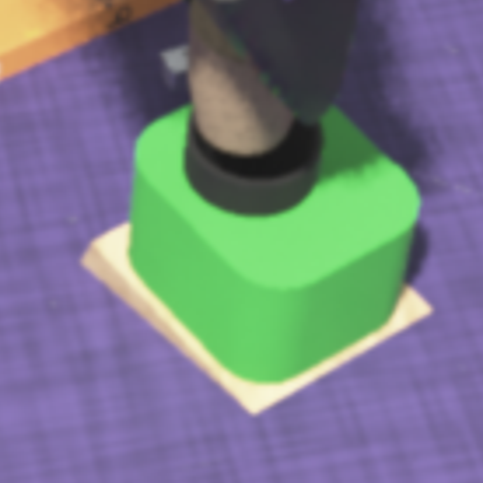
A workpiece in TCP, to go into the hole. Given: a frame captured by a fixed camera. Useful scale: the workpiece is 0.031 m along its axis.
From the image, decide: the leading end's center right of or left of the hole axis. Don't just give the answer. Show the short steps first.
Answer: Leading end at [242, 118], hole at [255, 133]
Gap along the axis ≈ 6.2 mm
Pushed straight in, it lands at [239, 138]
Its miss has a component of 14.5 px left
Scale that way ≈ 4.63 px/mm
Offset = 14.5 / 4.63 = 3.1 mm
So: left

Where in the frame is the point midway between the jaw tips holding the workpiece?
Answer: [253, 52]

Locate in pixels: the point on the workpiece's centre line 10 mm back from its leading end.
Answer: [246, 86]

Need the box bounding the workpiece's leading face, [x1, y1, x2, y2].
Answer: [196, 84, 288, 153]

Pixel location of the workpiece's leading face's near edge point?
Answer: [237, 152]

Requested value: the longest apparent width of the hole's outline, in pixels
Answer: 125

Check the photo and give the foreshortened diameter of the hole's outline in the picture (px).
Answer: 91

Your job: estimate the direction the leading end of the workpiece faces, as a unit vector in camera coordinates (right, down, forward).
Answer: [-0.10, 0.65, 0.75]
